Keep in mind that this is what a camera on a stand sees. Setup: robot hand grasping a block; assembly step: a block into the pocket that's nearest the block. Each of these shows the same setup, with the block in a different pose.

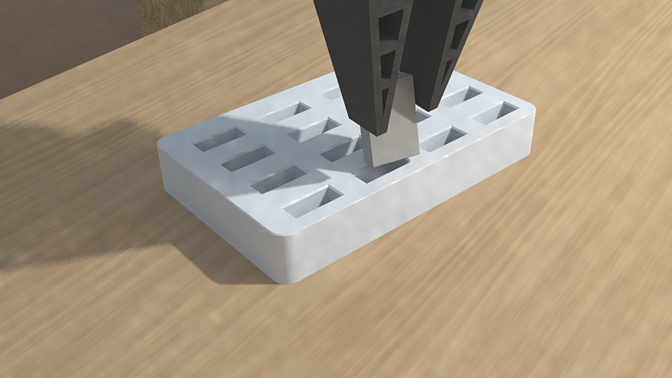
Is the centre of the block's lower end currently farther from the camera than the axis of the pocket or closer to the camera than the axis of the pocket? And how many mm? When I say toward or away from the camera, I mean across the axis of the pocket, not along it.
farther, 3 mm
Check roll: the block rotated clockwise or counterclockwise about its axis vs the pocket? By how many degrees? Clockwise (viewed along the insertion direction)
clockwise, 13°

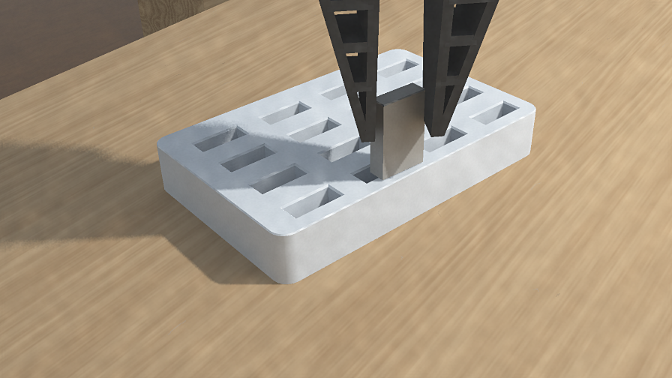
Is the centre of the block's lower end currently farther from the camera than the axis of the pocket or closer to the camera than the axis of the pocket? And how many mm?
0 mm
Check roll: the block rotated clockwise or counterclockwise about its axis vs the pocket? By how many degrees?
clockwise, 2°

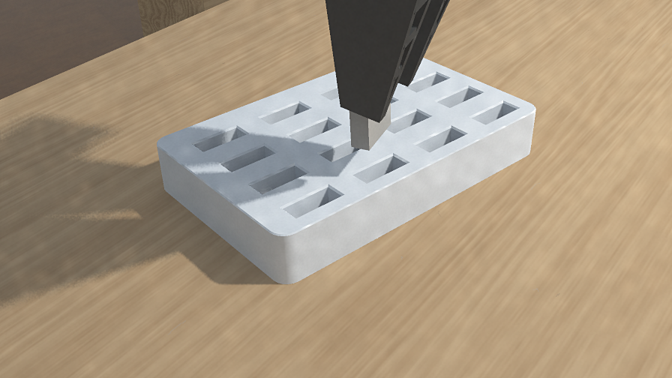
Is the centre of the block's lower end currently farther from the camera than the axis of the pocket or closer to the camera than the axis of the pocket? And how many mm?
farther, 3 mm
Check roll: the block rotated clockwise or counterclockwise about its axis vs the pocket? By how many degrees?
counterclockwise, 24°
